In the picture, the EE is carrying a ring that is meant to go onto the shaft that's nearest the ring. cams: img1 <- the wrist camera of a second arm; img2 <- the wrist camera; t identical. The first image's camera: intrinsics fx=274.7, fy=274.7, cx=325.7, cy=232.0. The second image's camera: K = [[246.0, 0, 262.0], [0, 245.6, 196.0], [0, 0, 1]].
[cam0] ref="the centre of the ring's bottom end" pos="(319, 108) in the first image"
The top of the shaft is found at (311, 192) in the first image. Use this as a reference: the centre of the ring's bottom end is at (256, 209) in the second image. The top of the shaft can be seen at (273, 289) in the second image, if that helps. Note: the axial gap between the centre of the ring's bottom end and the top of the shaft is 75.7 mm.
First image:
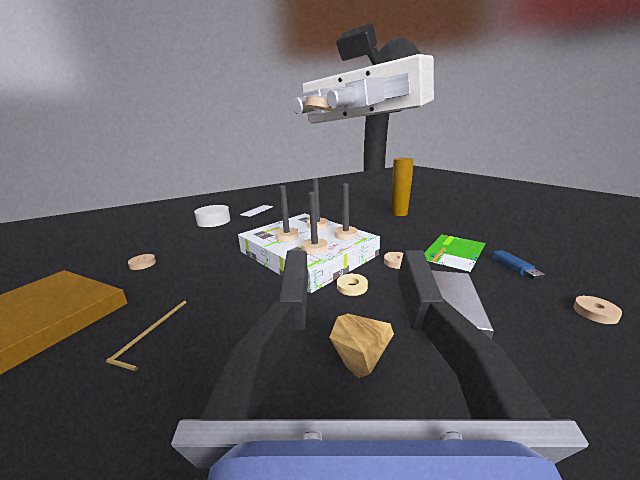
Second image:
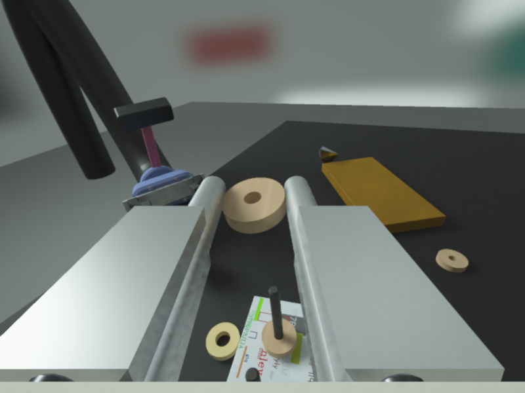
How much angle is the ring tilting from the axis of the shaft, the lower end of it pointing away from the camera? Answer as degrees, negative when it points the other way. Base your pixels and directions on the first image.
-4
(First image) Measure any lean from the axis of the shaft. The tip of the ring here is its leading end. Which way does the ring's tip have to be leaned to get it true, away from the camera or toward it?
Away
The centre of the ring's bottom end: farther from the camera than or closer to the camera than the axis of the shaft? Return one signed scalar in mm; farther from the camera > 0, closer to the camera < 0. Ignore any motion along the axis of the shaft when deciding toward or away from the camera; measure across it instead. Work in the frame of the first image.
11
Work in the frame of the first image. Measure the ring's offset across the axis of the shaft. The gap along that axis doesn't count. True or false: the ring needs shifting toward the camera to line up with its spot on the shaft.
True
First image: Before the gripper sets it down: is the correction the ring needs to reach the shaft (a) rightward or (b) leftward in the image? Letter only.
b
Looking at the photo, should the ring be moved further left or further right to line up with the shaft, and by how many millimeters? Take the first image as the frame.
Further left, 11 mm
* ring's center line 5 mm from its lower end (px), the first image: (320, 102)
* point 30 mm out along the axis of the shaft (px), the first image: (310, 160)
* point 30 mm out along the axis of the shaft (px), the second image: (270, 257)
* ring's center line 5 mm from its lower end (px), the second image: (253, 201)
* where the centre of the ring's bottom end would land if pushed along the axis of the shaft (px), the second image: (269, 311)
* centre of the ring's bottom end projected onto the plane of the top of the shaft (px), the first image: (322, 189)
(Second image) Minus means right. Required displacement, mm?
-4 mm
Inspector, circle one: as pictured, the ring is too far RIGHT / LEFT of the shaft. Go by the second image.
Left
